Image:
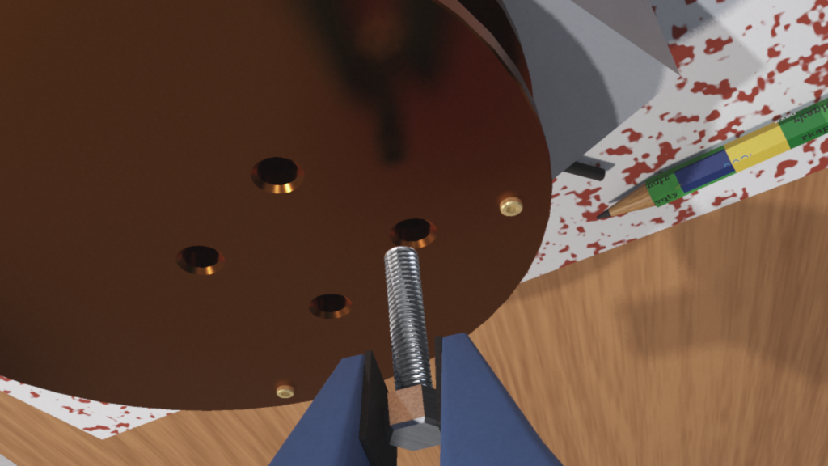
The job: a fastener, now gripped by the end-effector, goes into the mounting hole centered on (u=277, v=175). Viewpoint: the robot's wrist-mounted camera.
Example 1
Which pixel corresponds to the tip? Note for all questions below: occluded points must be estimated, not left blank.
(401, 255)
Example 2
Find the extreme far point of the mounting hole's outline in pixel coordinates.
(279, 189)
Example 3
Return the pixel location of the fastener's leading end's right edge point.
(417, 254)
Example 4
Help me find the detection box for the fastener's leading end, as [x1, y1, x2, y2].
[384, 245, 417, 265]
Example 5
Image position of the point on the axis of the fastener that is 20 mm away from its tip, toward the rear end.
(410, 354)
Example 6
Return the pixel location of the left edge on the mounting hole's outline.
(256, 176)
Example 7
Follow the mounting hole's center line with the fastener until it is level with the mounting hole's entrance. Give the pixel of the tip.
(396, 203)
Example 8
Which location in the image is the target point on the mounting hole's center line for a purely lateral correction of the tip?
(276, 229)
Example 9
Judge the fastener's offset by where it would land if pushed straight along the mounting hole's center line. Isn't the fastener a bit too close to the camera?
No
